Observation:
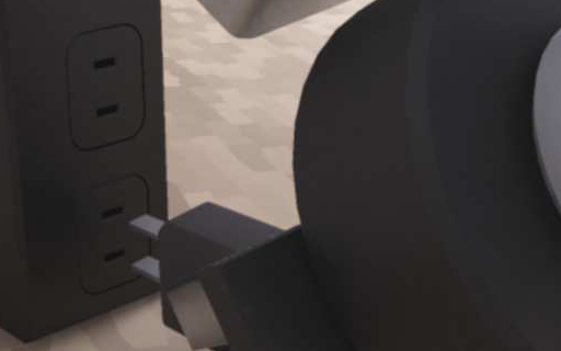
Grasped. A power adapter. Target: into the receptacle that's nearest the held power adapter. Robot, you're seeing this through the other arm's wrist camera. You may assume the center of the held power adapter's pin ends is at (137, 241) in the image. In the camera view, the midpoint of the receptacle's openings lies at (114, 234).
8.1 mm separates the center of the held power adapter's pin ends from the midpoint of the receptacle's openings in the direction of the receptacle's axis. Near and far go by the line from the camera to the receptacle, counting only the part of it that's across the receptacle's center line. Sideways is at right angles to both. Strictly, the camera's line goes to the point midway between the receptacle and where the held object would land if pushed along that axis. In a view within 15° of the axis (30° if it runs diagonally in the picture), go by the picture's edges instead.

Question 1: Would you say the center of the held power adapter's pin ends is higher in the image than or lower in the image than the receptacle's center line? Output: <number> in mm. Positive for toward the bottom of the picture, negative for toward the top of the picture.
-0.8
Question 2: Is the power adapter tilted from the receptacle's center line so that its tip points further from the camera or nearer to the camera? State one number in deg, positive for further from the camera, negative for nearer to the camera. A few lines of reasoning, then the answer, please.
Tip at (137, 241)
20 mm back along its center line: (192, 266)
If it were straight, that would be at (189, 263)
The difference has a component of 4.5 px further from the camera
At about 2.72 px/mm, that's 4.5 / 2.72 = 1.7 mm
Its tail end leans asin(1.7 / 20) = 5° that way, so its tip points nearer to the camera
Answer: -5
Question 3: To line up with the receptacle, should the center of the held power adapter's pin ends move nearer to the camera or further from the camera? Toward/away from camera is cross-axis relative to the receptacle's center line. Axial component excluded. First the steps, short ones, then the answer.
Tip at (137, 241), receptacle at (114, 234)
Gap along the axis ≈ 8.1 mm
Pushed straight in, it lands at (118, 233)
Its miss has a component of 3.4 px further from the camera
Scale that way ≈ 2.68 px/mm
Offset = 3.4 / 2.68 = 1.3 mm
Answer: nearer
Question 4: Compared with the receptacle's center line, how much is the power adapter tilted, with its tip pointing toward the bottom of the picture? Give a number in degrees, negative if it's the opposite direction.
-1
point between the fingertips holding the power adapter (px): (230, 296)
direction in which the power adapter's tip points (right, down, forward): [-0.62, -0.26, 0.74]
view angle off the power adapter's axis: 49 deg
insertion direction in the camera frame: [-0.57, -0.22, 0.79]
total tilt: 5 deg
